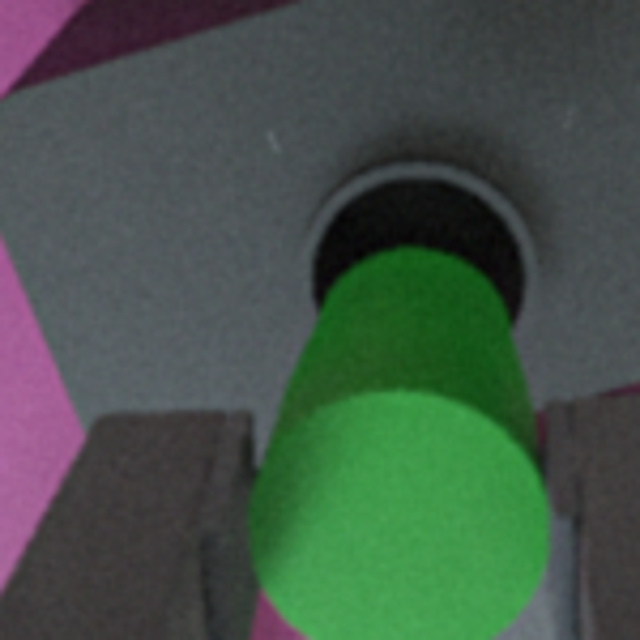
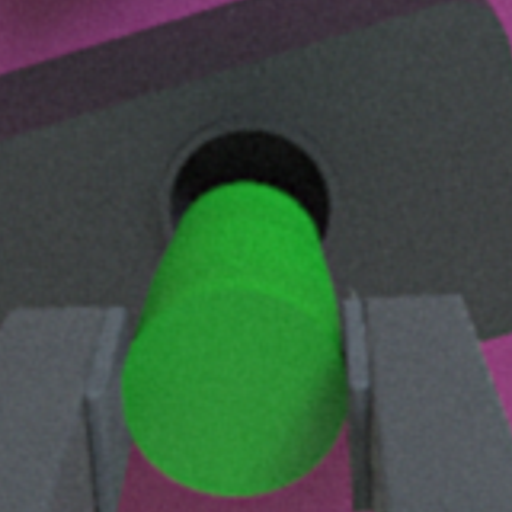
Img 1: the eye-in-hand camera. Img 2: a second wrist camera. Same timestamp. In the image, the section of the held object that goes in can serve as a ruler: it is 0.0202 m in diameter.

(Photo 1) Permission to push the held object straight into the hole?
Yes. It's lined up and straight, so push it straight in.
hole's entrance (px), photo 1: (418, 281)
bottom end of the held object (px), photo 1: (413, 343)
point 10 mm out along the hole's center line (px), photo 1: (415, 316)
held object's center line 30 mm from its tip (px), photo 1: (402, 480)
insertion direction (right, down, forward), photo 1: [-0.01, -0.41, 0.91]
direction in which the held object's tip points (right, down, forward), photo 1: [-0.01, -0.41, 0.91]
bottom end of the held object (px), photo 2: (246, 254)
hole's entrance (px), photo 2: (250, 208)
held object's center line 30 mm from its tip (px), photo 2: (238, 356)
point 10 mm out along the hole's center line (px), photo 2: (248, 234)
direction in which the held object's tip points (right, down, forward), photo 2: [-0.01, -0.41, 0.91]
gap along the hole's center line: 17 mm
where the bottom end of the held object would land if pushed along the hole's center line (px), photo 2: (250, 208)
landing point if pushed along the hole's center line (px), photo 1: (418, 281)
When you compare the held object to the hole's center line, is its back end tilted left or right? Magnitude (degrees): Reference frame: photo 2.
0°
